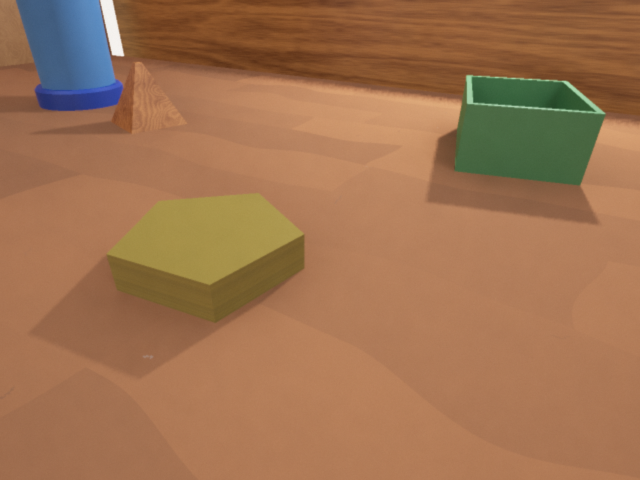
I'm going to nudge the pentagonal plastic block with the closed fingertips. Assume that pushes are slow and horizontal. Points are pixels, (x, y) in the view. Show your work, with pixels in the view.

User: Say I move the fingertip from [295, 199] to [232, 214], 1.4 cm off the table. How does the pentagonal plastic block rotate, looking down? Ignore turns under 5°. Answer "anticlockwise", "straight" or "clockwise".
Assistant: Center of mass: [212, 246]
Looking along the push, its line passes 1.7 cm right of the center of mass.
Pushing on the right turns it counterclockwise.
Answer: anticlockwise
